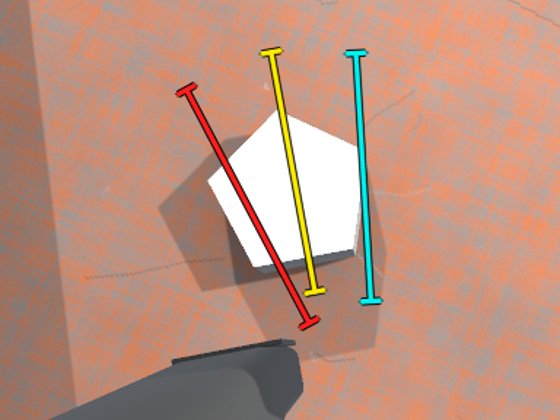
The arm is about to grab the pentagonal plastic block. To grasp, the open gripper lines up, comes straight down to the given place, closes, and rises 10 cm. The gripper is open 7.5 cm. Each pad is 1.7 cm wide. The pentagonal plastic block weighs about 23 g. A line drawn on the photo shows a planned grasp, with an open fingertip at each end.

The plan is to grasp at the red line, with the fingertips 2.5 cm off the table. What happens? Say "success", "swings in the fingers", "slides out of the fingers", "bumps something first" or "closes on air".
closes on air
